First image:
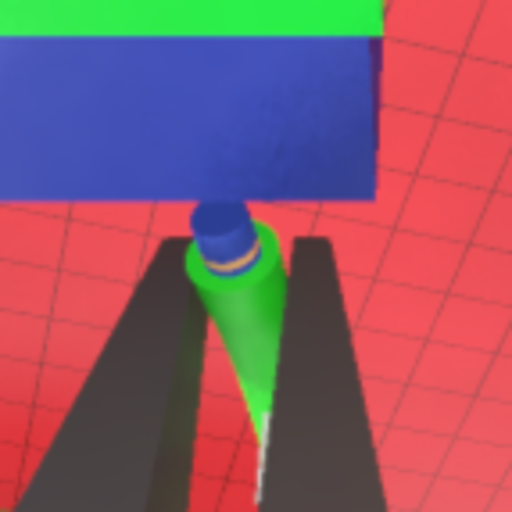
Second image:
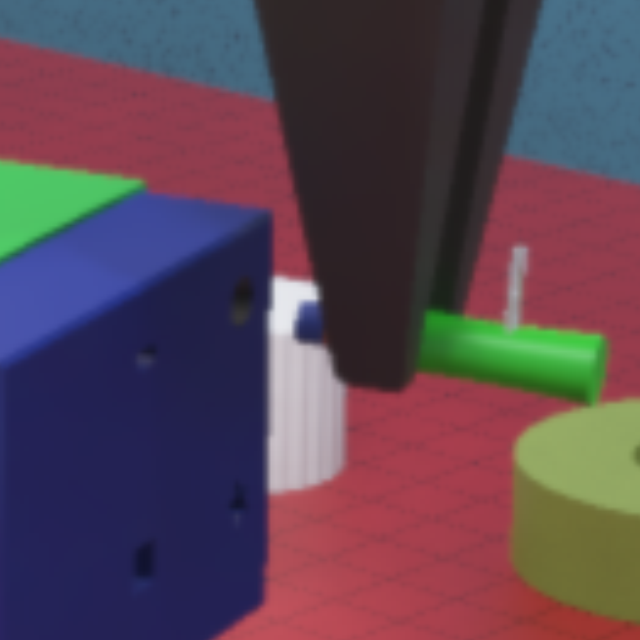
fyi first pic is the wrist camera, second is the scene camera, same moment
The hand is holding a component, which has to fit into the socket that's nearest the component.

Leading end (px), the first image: [218, 215]
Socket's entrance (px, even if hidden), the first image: [263, 130]
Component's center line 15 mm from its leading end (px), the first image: [262, 334]
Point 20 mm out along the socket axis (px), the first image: [283, 316]
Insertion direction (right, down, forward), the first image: [0.00, -0.72, -0.69]
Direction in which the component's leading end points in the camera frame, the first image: [-0.14, -0.67, -0.73]
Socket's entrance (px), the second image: [242, 301]
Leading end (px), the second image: [299, 320]
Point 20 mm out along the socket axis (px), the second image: [419, 327]
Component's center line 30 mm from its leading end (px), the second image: [585, 369]
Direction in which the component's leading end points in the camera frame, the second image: [-0.94, -0.18, 0.28]
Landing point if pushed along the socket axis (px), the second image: [225, 309]
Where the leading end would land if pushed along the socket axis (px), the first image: [206, 131]

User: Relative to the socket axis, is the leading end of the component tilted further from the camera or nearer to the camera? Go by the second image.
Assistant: Nearer

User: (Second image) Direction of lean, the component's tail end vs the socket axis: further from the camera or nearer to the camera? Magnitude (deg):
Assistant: Further, 8.6 degrees

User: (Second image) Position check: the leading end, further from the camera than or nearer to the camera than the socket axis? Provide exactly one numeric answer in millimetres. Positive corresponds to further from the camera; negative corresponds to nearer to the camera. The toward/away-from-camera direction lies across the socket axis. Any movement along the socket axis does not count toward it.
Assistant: -4

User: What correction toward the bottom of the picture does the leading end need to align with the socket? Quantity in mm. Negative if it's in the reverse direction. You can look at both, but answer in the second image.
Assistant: -1

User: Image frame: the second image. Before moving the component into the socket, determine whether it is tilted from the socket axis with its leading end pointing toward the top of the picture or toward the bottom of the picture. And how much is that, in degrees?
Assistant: Up, 1.1 degrees
